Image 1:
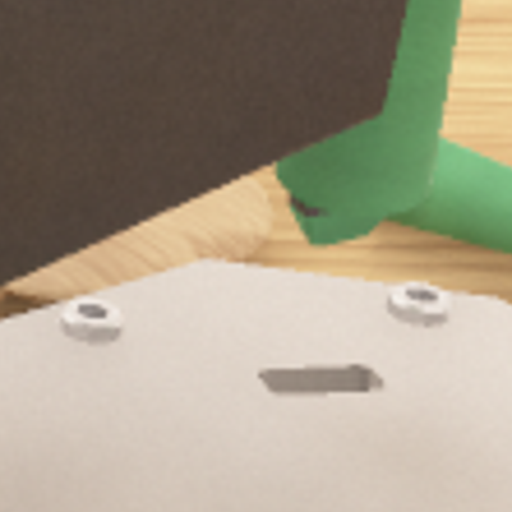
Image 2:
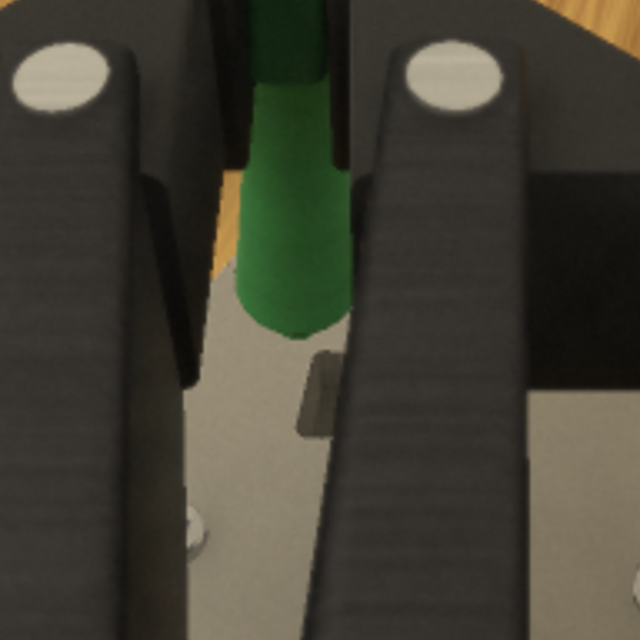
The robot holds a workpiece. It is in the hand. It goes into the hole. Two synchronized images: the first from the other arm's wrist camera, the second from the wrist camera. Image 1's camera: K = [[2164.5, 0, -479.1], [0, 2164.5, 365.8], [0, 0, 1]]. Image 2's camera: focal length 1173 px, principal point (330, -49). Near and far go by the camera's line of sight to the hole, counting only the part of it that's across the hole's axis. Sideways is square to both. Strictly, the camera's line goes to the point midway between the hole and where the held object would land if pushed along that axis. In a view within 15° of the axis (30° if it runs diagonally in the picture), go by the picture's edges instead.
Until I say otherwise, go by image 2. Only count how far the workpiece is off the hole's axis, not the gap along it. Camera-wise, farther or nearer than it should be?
Nearer
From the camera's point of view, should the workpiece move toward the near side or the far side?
Toward the far side.
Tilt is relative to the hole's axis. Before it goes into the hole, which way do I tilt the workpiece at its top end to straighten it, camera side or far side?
Far side
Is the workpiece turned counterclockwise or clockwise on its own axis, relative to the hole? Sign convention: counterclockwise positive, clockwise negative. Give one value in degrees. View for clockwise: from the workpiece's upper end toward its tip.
10
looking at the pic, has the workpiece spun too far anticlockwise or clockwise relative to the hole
anticlockwise
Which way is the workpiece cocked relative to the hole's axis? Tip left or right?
left
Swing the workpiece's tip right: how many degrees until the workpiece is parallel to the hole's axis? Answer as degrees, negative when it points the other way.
7
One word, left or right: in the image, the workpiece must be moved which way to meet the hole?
right
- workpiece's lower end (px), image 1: (336, 236)
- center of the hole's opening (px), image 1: (322, 380)
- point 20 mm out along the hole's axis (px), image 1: (371, 171)
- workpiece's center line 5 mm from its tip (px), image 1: (349, 187)
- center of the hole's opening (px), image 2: (323, 393)
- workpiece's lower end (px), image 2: (299, 317)
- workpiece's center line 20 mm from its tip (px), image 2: (295, 181)
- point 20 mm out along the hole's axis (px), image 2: (294, 261)
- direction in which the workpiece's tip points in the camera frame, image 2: [0.00, 0.78, 0.63]
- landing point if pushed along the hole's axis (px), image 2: (319, 406)
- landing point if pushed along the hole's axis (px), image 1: (303, 380)
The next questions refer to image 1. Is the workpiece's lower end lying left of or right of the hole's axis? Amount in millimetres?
1.5 mm left
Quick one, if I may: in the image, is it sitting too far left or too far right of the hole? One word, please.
left
